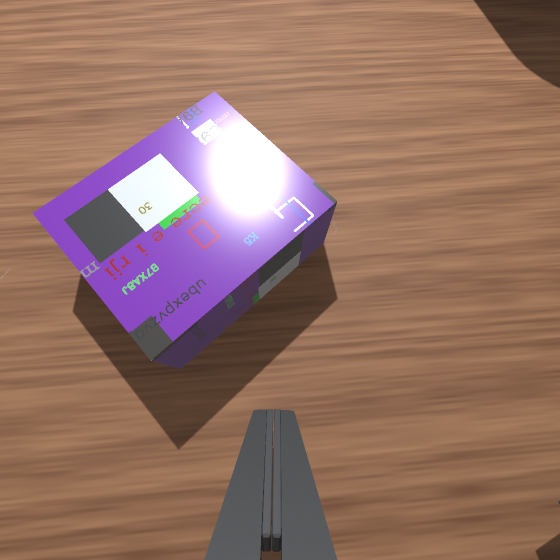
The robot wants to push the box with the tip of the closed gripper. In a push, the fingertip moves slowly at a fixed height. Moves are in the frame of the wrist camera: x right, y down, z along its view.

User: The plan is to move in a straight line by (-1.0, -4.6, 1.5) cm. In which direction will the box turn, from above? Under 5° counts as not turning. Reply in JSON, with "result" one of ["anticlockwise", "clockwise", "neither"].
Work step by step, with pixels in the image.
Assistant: The push goes from (273, 415) to (245, 258).
In the image, it goes mostly up.
The center of mass is at (197, 230).
The push's line passes right of the center of mass.
Pushing up, right of the center of mass, turns it counterclockwise.
Answer: {"result": "anticlockwise"}

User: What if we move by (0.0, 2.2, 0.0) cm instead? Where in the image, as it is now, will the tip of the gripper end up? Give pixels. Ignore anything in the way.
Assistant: (273, 493)

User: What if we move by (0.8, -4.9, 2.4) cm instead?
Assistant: (296, 251)

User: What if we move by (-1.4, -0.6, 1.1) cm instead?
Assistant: (230, 382)
